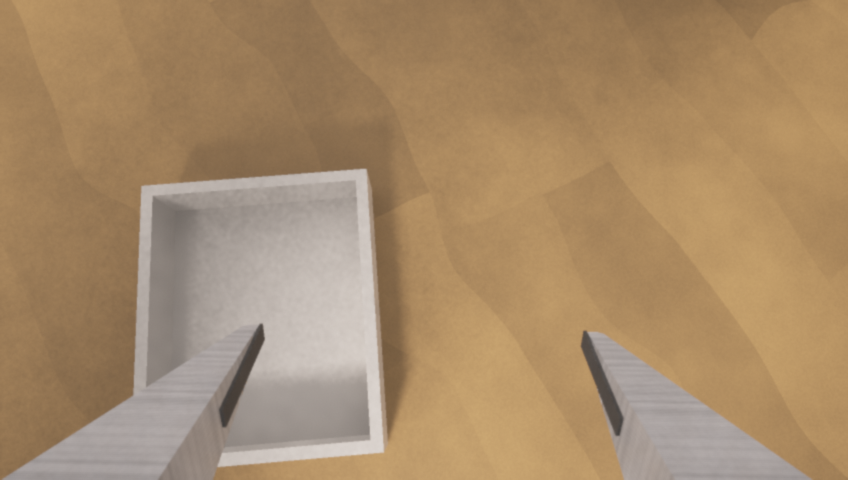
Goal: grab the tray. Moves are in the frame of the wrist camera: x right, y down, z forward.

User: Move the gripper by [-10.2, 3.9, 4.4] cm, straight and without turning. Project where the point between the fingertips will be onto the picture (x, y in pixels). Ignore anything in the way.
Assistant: [69, 443]

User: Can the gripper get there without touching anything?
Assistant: Yes.
